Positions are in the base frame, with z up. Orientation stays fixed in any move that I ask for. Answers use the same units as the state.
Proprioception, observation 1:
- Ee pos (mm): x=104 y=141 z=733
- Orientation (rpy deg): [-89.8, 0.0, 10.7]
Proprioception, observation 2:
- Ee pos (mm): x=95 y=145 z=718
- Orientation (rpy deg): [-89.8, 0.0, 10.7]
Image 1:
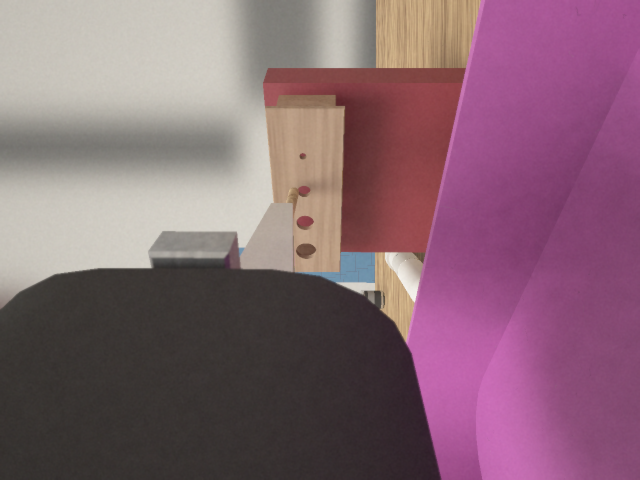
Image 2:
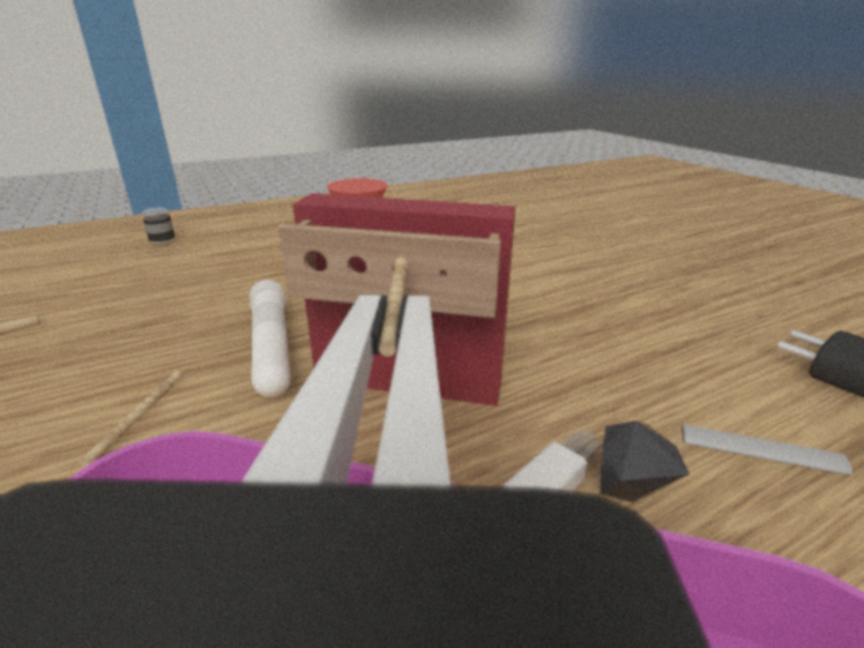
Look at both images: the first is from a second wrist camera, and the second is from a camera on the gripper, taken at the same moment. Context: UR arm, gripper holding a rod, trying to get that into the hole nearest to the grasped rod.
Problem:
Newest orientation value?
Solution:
[-89.8, 0.0, 10.7]
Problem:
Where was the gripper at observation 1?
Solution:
x=104 y=141 z=733
